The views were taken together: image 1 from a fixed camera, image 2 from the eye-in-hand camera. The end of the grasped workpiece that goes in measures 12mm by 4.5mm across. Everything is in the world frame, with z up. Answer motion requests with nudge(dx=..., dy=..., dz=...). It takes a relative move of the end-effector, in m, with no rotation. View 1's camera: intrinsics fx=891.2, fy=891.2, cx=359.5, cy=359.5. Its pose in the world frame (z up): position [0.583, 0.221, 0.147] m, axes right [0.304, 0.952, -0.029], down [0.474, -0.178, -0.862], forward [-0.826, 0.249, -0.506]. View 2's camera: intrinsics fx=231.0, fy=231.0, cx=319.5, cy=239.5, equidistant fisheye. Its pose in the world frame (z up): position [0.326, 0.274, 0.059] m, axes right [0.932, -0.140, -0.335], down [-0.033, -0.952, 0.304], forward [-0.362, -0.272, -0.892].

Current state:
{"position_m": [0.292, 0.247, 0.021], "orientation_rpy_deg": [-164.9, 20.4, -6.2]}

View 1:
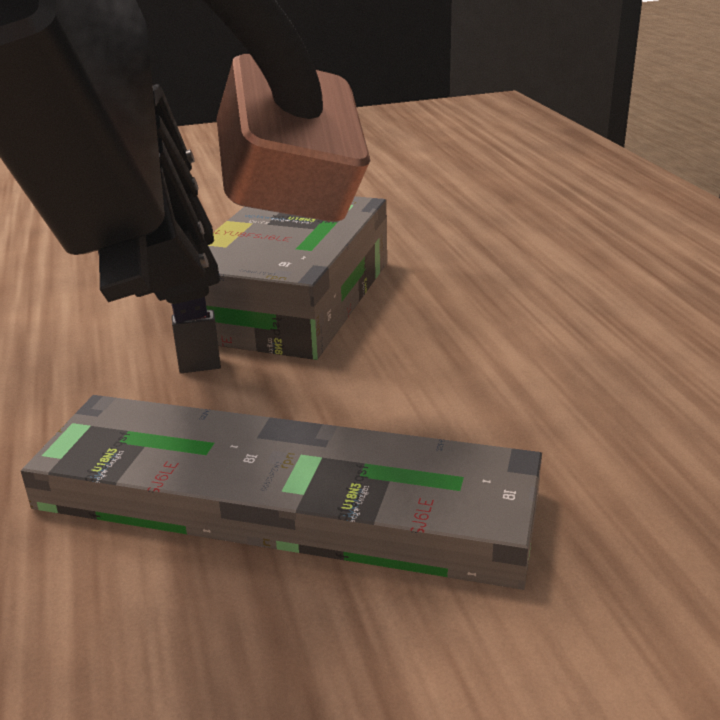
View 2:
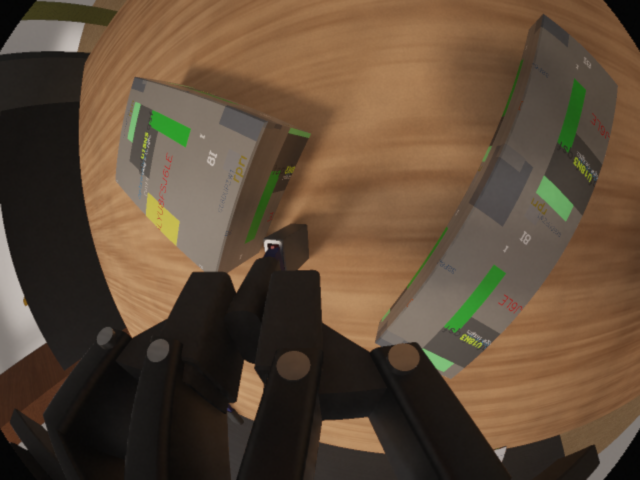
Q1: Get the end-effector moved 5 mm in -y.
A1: nudge(dx=0.000, dy=-0.005, dz=0.000)

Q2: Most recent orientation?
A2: [-164.9, 20.4, -6.2]

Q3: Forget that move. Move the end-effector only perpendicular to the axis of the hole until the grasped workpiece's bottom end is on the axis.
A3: nudge(dx=-0.001, dy=0.001, dz=0.000)
